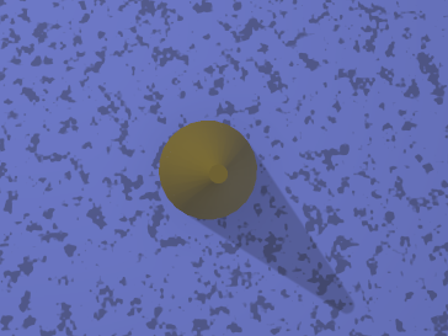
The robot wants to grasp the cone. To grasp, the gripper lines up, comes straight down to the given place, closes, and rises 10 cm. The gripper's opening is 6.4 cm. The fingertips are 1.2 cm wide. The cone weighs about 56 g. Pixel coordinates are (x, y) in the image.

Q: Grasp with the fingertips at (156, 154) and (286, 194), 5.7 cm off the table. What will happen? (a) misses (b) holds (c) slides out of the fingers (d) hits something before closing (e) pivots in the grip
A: b
